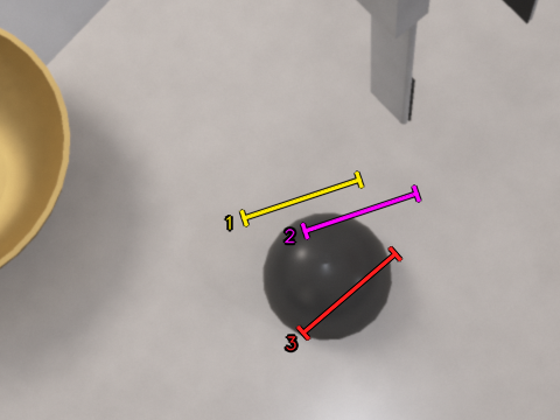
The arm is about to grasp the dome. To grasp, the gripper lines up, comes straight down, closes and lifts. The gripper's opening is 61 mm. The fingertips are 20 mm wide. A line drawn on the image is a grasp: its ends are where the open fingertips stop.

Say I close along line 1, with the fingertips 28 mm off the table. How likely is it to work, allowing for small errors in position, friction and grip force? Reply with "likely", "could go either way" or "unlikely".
unlikely
